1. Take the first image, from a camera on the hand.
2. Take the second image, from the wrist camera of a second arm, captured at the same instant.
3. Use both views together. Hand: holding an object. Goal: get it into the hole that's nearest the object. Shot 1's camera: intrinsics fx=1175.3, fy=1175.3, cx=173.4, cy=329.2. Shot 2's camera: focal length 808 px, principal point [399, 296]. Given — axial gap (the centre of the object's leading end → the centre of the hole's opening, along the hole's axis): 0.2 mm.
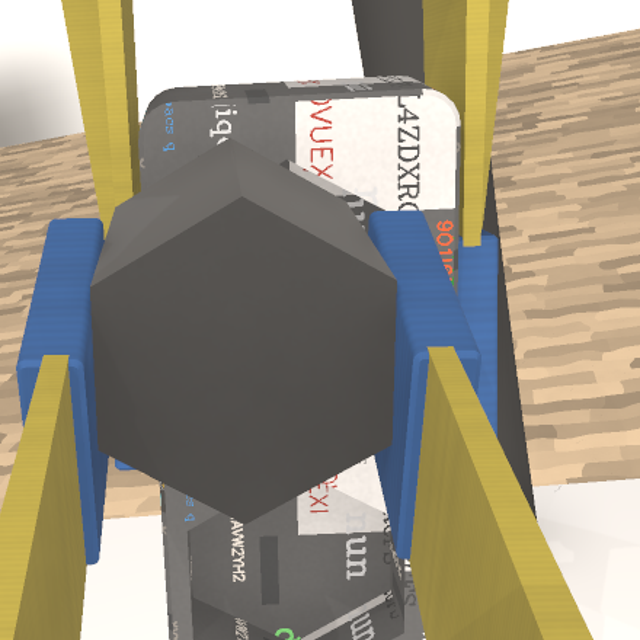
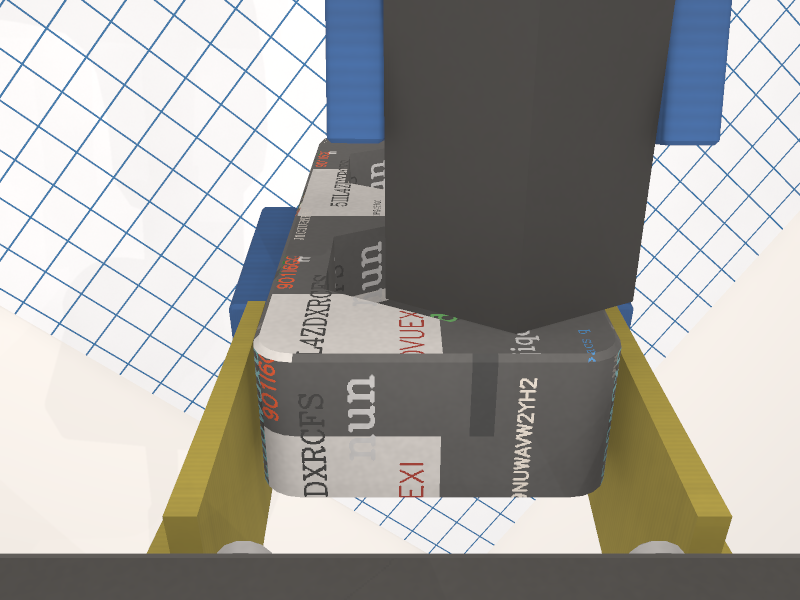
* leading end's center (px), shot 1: [231, 268]
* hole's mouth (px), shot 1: [289, 292]
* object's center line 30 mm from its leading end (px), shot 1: [240, 337]
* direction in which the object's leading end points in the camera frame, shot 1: [0.02, -0.30, 0.95]
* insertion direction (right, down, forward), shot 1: [0.02, -0.30, 0.95]
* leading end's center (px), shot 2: [502, 271]
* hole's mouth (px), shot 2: [443, 260]
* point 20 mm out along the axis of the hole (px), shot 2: [446, 114]
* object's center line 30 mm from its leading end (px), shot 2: [517, 34]
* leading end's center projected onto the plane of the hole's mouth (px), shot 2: [502, 272]
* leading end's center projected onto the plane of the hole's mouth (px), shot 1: [231, 268]
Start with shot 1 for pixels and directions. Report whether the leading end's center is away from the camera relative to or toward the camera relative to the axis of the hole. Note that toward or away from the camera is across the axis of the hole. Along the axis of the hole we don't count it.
toward
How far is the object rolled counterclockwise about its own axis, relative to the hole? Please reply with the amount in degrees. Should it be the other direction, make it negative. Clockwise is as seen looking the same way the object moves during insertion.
-1
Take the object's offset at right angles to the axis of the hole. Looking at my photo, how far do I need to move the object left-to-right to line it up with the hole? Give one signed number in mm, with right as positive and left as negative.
+6.9 mm
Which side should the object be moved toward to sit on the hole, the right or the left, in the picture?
right
